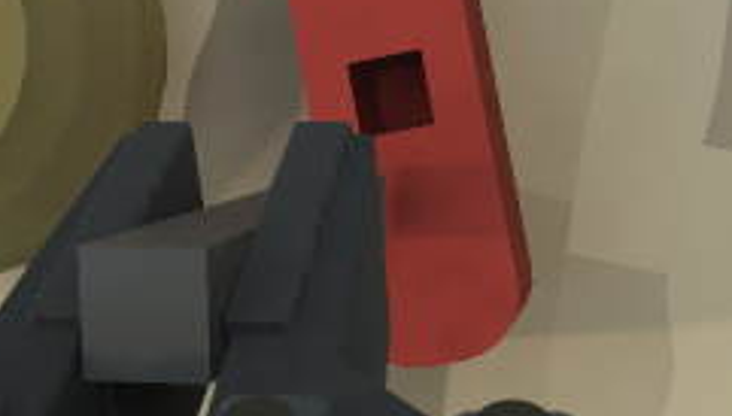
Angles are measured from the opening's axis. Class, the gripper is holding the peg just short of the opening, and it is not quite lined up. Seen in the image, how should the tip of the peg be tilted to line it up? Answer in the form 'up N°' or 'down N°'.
down 3°
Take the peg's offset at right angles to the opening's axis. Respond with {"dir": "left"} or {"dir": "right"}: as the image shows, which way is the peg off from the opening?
{"dir": "left"}
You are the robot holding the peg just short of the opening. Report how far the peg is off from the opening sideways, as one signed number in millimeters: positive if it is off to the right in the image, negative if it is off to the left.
-4.1 mm
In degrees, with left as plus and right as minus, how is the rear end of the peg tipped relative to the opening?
-2°
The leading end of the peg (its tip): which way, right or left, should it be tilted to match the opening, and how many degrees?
Right, 2°
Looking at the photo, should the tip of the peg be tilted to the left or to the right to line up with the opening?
To the right.
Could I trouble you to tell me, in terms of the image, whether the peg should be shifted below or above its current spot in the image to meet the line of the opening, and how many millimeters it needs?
Above, 15.4 mm
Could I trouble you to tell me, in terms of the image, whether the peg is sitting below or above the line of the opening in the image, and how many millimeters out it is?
Below, 15.4 mm
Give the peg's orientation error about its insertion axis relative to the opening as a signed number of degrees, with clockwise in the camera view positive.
11°
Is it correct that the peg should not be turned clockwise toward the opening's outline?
Yes
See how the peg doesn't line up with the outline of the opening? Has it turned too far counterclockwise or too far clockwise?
clockwise
